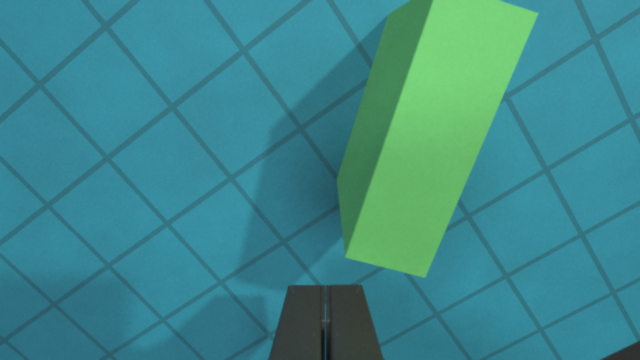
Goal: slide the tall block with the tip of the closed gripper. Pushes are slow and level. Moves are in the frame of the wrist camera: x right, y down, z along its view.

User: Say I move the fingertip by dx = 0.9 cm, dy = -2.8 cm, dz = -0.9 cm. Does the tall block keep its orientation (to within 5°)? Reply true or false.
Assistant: true

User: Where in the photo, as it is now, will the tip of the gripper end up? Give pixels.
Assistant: [356, 230]
